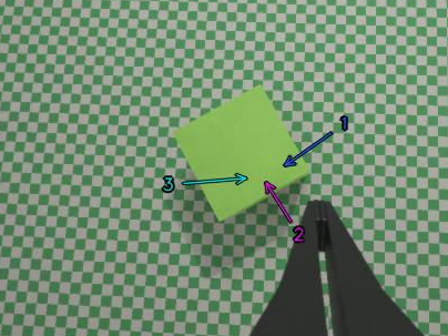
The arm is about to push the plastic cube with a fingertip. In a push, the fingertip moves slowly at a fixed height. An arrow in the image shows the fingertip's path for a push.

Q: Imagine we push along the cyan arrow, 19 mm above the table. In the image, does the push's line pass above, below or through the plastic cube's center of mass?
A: Below it

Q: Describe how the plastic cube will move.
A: It slides, and turns counterclockwise by about 20° (seen from above).
